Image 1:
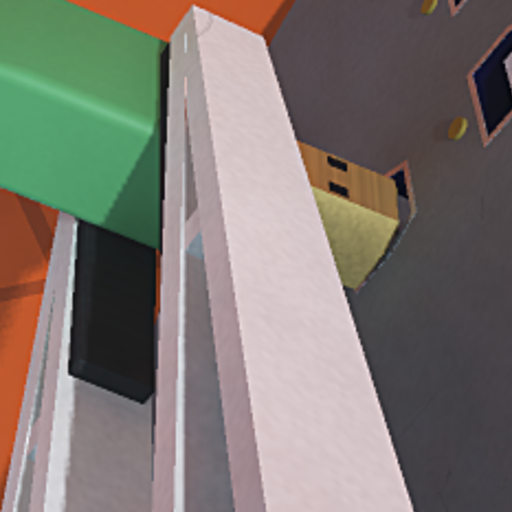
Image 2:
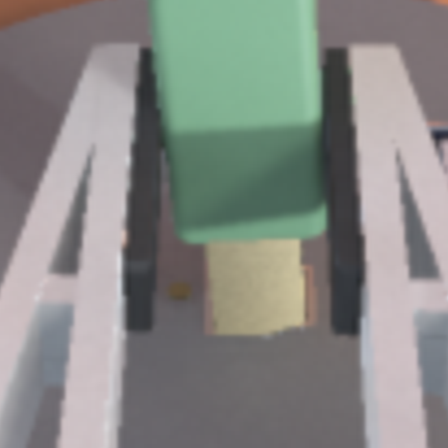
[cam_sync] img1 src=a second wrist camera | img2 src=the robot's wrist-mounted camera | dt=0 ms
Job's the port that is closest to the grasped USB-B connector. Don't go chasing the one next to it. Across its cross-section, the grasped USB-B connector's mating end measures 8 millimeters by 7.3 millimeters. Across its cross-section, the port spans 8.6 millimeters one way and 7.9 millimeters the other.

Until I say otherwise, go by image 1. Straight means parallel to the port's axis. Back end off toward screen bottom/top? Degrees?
Toward screen bottom, 2°
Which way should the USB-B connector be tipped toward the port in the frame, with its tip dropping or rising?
dropping
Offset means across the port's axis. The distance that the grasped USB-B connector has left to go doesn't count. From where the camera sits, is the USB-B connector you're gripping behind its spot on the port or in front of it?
In front
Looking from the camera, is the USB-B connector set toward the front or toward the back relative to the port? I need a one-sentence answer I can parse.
It is set toward the front.
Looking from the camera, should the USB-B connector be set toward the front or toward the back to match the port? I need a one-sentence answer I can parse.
It should be set toward the back.
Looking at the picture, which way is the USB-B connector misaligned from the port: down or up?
Down
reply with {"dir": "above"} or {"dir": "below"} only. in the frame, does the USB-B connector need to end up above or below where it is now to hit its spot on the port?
{"dir": "above"}
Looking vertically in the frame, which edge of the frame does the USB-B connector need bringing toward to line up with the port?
The top edge
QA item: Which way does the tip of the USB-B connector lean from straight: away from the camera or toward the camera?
The tip leans 5° toward the camera.
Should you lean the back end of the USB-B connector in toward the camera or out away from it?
toward
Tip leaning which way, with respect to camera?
Toward the camera.
